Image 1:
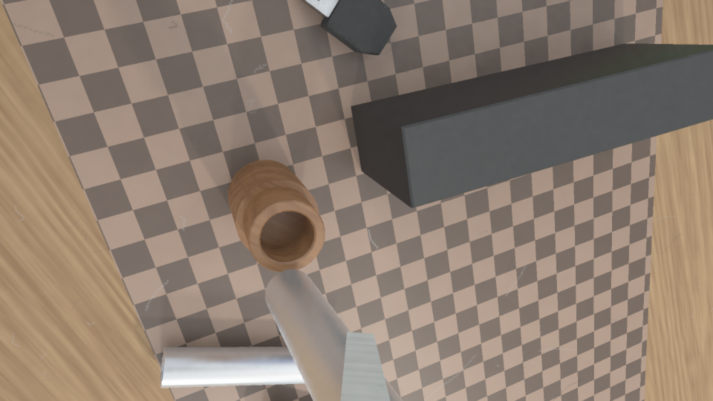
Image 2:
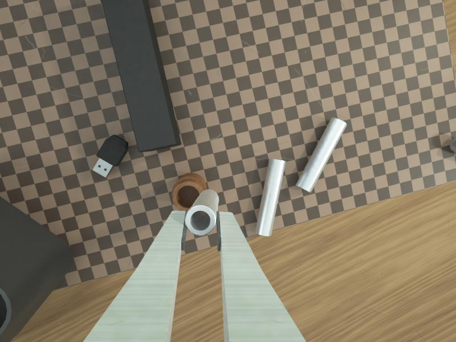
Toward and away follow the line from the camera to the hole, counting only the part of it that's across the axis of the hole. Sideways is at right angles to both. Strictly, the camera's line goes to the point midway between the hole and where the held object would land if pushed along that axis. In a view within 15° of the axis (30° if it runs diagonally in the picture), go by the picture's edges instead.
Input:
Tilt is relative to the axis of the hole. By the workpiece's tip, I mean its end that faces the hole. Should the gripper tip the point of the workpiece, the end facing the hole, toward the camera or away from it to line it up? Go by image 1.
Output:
Toward the camera

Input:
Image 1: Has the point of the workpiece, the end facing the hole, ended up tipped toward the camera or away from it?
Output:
Away from it

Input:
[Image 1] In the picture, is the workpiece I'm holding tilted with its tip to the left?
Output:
Yes

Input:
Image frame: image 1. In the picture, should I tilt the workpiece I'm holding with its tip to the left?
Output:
No

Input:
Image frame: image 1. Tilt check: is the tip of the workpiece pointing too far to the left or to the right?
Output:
left

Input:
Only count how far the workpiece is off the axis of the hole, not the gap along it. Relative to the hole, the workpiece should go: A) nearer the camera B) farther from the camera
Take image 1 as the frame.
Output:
A

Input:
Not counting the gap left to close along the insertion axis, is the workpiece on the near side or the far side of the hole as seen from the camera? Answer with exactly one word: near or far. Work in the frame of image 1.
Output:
far

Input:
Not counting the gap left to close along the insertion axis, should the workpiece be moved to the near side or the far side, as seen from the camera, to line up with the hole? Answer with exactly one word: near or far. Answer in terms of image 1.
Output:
near

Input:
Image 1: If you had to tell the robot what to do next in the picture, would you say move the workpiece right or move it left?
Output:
I'd say move it right.

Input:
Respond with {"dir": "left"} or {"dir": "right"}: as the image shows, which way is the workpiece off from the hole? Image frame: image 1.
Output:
{"dir": "left"}
